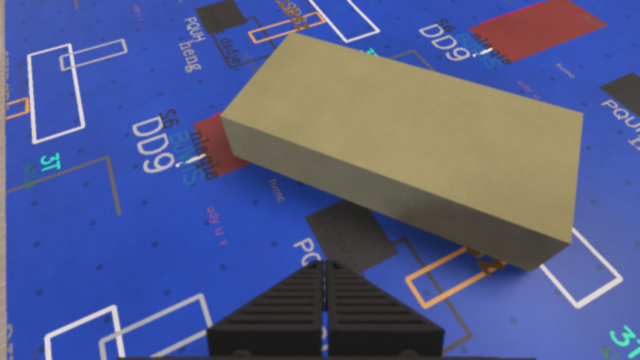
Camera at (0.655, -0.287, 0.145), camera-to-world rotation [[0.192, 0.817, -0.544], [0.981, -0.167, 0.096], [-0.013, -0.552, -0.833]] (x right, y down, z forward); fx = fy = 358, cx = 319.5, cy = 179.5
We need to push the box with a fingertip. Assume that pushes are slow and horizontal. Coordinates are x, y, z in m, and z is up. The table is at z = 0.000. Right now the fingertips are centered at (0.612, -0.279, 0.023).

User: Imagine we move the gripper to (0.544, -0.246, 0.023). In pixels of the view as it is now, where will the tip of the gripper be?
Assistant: (364, 112)

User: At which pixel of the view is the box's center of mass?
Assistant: (395, 136)

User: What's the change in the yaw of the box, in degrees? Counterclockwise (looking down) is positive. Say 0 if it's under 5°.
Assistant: -21
